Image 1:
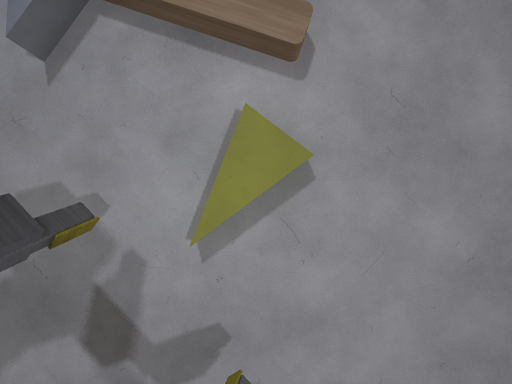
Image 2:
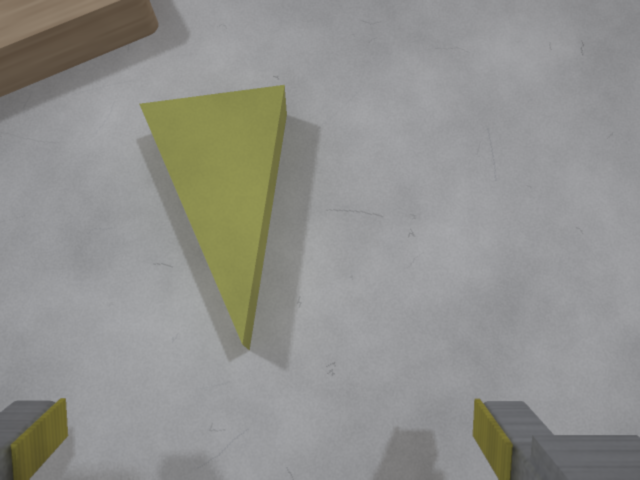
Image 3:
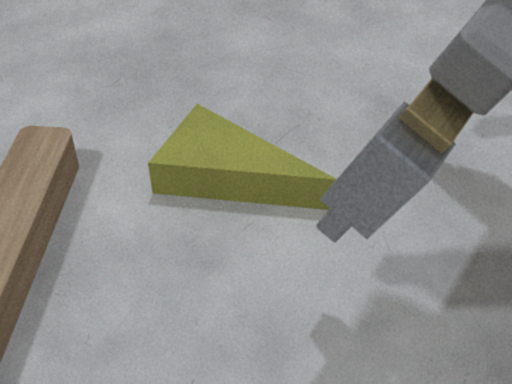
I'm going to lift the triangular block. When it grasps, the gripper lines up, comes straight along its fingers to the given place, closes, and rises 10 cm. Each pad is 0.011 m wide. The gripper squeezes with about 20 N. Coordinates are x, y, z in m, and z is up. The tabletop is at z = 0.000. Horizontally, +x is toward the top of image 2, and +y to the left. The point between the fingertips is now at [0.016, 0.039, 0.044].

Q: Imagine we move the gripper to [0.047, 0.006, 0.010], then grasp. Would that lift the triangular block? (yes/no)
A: no

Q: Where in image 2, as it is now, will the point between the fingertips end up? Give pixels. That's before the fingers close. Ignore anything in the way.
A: [378, 319]

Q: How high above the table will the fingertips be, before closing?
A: 0.010 m

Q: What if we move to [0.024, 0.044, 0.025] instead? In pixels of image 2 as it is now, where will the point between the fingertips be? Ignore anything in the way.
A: [261, 387]

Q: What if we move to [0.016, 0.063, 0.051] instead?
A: [174, 417]

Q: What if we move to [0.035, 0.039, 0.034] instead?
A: [275, 346]
